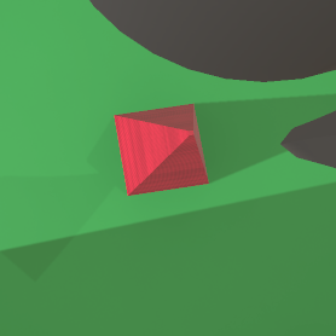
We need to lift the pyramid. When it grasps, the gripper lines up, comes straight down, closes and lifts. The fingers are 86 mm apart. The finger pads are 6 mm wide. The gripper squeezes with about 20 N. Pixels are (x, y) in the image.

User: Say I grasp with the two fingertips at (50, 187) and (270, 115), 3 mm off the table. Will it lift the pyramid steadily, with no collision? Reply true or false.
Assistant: true
